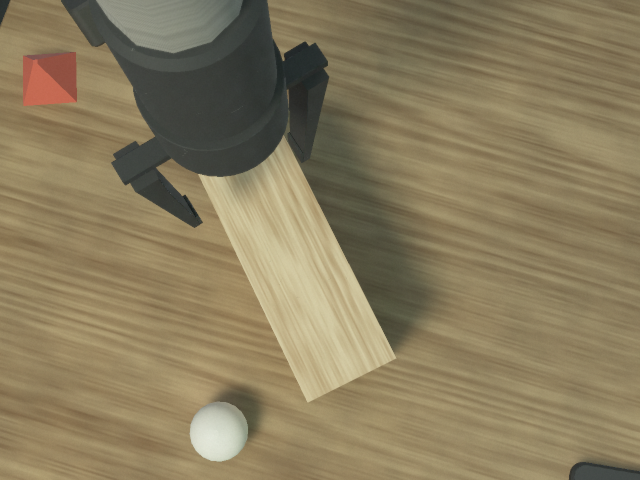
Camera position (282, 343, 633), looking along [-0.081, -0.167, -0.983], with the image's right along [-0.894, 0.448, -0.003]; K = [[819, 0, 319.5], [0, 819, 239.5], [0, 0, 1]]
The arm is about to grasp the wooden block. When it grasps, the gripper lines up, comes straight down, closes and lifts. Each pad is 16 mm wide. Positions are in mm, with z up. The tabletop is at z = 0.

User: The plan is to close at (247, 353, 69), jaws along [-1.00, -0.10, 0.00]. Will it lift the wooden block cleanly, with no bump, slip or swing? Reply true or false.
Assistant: false
